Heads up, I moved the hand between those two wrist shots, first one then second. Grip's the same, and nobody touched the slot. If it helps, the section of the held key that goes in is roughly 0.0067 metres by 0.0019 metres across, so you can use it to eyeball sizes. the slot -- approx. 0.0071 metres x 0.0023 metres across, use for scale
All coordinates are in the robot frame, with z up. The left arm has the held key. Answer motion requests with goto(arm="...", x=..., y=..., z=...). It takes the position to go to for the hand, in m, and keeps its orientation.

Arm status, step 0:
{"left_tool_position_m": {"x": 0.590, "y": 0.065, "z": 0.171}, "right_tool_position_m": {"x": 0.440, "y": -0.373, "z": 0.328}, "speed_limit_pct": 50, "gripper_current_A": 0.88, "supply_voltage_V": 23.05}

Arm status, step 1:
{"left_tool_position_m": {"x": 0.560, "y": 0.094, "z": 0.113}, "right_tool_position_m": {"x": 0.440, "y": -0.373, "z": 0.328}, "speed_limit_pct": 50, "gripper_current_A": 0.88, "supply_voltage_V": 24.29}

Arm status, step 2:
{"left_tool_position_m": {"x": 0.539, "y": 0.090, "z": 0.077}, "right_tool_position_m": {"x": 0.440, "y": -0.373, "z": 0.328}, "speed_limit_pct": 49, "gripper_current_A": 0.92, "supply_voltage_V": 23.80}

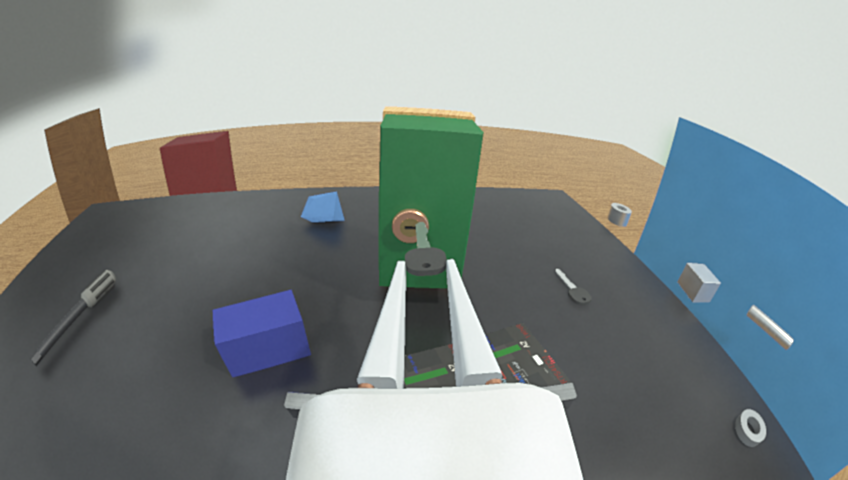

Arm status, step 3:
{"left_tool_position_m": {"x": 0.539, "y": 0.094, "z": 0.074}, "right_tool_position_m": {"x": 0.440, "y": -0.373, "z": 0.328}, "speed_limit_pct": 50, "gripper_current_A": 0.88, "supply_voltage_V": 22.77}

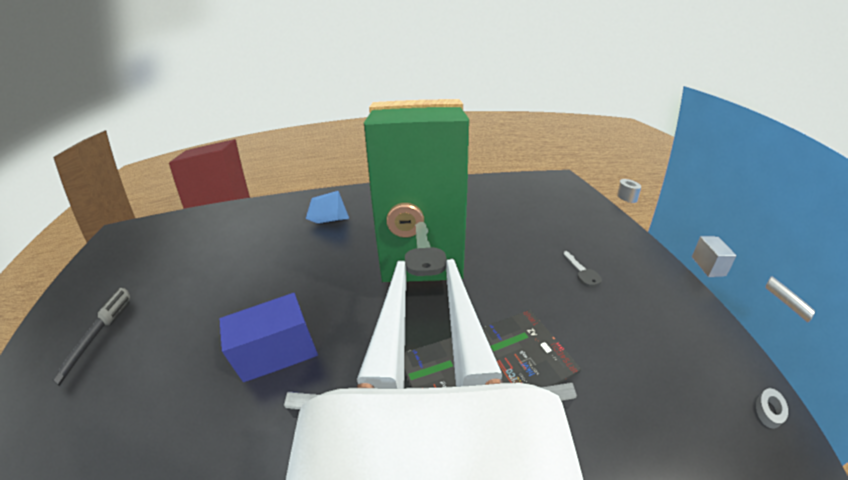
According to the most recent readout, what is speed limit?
50%
